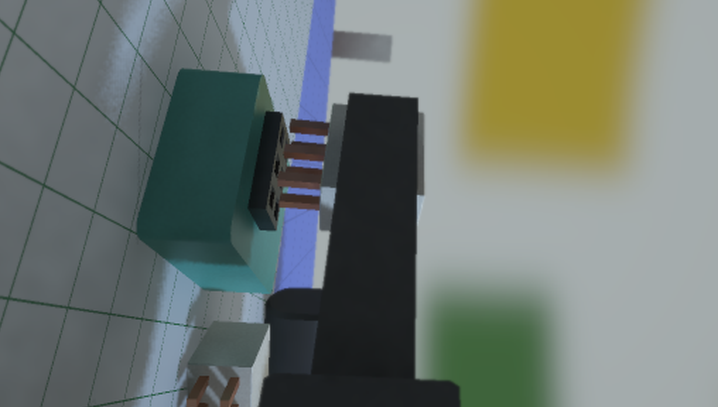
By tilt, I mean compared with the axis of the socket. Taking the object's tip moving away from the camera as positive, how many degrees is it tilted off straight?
-2°
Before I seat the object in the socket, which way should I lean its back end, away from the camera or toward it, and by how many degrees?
Toward the camera, by 2 degrees.
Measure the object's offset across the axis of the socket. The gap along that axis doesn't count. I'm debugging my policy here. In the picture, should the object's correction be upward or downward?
Downward
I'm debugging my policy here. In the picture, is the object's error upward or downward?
Upward
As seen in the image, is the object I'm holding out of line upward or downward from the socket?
upward
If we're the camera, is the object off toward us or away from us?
toward us
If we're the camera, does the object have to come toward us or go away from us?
away from us
